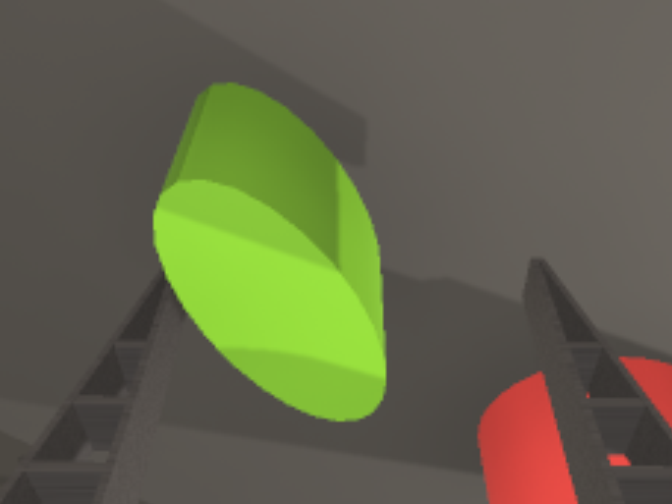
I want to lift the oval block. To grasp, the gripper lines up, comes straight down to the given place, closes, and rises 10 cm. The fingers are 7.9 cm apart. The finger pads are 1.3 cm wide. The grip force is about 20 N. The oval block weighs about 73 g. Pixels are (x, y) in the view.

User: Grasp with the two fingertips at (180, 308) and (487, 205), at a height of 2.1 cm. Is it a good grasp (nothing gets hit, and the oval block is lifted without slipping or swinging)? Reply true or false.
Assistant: true
